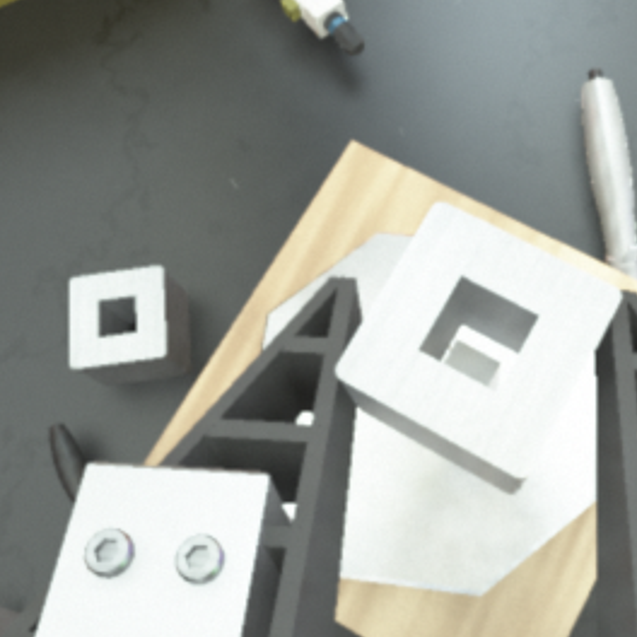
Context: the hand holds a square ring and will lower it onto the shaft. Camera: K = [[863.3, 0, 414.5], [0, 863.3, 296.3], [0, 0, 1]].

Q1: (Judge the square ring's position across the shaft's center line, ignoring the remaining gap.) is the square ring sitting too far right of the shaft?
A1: yes

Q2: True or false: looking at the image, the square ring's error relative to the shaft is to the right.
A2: True

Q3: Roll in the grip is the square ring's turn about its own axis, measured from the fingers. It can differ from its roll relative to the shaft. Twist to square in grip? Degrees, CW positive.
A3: -26°

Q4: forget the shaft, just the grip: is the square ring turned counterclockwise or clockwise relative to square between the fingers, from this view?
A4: clockwise

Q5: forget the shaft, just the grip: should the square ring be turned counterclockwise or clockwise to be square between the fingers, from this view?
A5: counterclockwise
